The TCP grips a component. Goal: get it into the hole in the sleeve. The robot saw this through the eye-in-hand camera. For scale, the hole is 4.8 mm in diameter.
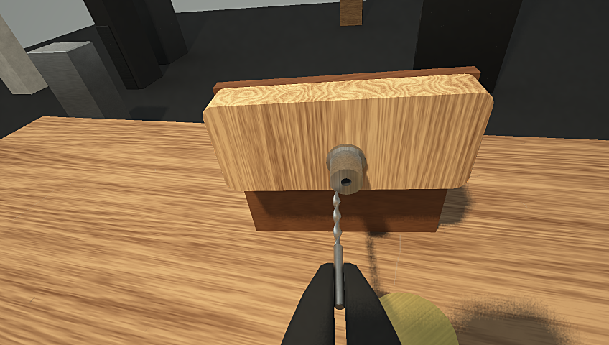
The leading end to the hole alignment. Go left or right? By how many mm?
Right, 4.5 mm

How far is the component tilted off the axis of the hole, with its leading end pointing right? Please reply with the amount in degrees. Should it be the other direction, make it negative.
-1.4

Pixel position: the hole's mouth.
(346, 182)

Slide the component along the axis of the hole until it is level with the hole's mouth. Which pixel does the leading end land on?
(336, 192)

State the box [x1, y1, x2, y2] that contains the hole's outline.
[341, 178, 351, 186]

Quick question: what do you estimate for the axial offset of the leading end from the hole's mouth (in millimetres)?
1.1 mm

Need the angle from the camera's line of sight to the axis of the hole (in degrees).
40.9°

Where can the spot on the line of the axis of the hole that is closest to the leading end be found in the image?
(346, 183)

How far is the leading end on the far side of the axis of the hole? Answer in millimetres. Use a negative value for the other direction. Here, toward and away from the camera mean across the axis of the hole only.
6.7

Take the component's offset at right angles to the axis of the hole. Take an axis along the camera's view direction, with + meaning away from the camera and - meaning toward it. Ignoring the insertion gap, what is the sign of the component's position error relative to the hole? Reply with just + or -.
+

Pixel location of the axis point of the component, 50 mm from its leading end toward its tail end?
(339, 292)

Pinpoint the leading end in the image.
(336, 194)

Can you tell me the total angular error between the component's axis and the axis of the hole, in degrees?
1.7°
